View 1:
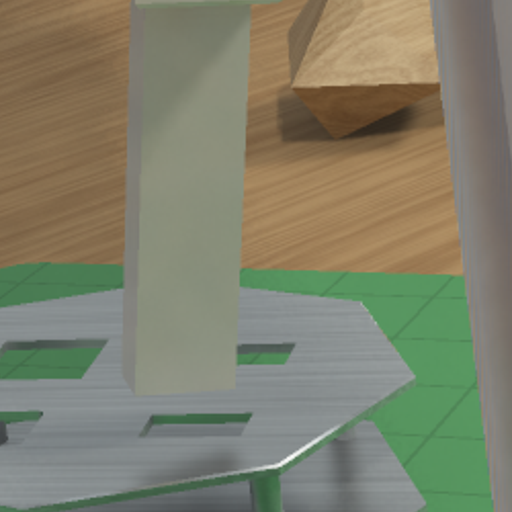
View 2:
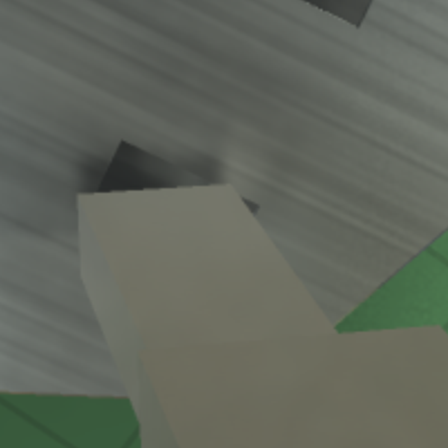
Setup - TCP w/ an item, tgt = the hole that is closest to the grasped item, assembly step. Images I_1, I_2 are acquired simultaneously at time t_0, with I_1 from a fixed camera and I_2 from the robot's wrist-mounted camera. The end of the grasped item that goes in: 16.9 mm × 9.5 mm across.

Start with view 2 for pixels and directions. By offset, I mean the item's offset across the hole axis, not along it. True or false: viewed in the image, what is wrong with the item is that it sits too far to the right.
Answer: False
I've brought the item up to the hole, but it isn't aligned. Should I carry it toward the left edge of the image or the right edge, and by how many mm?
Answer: The right edge, 2.1 mm
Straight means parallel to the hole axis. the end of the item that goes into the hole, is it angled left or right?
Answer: left
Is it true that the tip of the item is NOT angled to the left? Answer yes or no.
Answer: no
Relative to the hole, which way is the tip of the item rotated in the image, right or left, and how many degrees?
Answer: Left, 8 degrees
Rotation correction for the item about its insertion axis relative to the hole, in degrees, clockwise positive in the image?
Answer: +28
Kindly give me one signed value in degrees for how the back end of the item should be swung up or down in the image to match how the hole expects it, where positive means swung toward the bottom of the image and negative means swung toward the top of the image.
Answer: -4°
